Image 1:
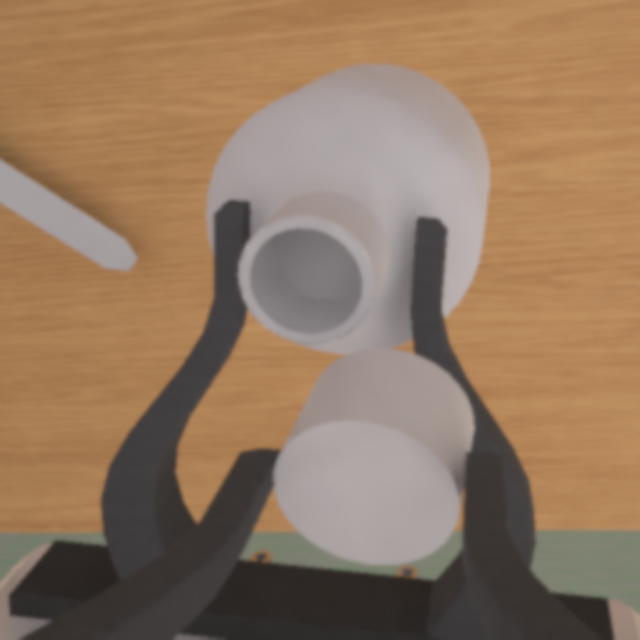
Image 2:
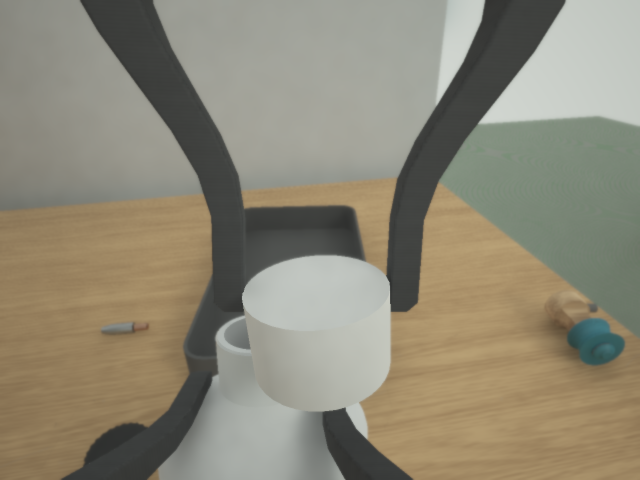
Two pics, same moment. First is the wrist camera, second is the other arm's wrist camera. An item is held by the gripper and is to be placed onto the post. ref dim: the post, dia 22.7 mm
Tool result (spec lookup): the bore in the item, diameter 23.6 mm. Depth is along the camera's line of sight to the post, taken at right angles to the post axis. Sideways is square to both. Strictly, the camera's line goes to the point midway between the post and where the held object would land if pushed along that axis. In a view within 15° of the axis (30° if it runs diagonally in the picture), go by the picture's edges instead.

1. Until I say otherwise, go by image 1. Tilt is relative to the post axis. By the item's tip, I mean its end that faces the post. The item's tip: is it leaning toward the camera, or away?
toward
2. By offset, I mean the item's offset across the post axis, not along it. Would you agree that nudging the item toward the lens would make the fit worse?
No
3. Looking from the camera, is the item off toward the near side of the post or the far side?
Far side
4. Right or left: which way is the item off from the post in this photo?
It's off to the right.
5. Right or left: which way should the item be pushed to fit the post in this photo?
It should be pushed to the left.
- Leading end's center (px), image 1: (391, 416)
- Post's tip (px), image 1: (305, 282)
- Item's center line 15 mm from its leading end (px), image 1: (368, 485)
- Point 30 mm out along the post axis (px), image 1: (241, 376)
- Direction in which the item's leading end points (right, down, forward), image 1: [0.13, -0.40, 0.91]
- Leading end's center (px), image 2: (322, 359)
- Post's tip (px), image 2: (260, 330)
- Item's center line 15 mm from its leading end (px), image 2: (316, 296)
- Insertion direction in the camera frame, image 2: [0.01, 0.97, 0.25]
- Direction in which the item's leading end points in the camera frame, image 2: [0.07, 0.92, 0.39]
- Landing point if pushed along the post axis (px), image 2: (322, 378)
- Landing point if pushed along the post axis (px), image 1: (395, 402)
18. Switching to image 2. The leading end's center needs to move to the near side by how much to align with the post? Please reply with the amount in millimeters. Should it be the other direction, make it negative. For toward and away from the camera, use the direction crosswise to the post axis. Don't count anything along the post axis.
-22.0
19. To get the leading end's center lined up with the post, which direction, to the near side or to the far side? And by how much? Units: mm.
Far side, 22.0 mm
